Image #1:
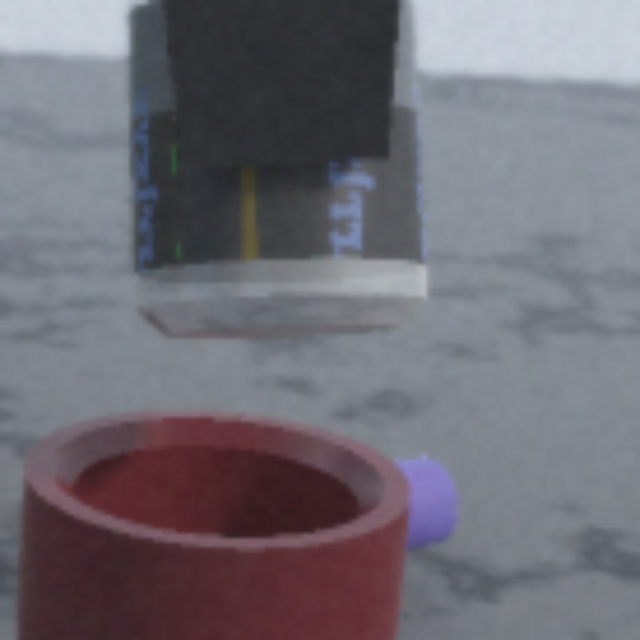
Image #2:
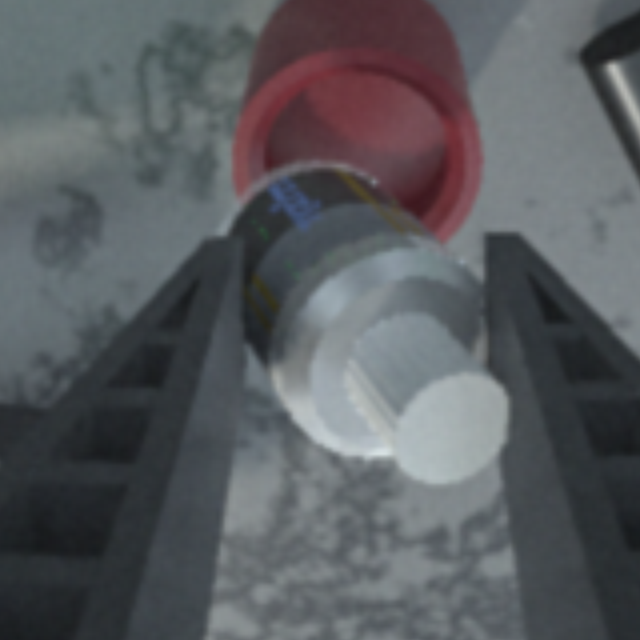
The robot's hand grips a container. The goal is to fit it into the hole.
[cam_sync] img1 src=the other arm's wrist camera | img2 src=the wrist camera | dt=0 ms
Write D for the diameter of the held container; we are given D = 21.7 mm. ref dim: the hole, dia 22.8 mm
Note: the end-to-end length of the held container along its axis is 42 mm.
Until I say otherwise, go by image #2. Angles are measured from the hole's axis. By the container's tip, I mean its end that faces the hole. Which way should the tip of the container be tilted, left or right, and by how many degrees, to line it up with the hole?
Right, 20 degrees
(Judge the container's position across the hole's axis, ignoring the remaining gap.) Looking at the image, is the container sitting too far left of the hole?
Yes
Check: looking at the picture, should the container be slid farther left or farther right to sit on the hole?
Farther right
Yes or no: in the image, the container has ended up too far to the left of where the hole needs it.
Yes
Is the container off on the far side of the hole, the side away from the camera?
Yes
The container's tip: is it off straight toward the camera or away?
Away, by 6°.
